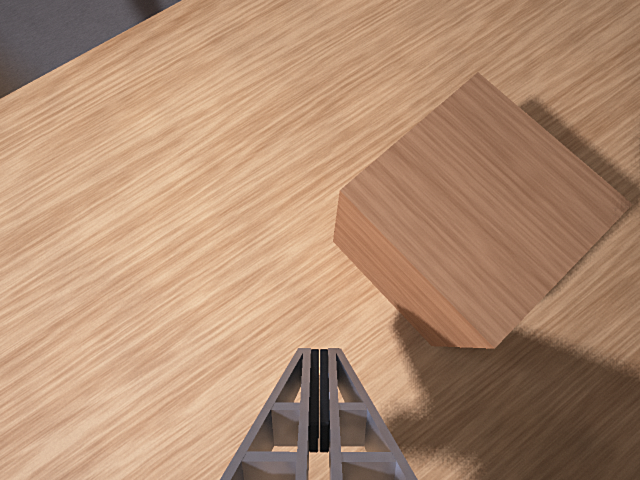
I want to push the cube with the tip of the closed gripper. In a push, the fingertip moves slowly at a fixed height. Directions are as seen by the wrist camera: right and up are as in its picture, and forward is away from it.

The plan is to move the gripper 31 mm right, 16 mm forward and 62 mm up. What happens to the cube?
It slides, and turns clockwise by about 35° (seen from above).

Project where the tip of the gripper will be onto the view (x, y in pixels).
[413, 159]

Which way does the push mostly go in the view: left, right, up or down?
up

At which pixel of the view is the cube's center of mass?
[451, 226]

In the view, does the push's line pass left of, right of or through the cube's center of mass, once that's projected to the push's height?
Left of it

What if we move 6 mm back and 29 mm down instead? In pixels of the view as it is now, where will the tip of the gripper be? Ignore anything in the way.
[319, 474]

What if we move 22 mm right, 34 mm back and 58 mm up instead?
[431, 123]
